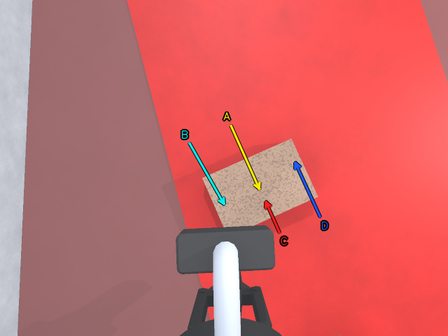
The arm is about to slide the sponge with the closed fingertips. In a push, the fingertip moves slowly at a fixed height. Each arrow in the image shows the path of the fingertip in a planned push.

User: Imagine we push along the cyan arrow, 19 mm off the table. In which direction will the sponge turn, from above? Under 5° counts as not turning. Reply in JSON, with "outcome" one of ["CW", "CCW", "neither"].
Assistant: {"outcome": "CCW"}
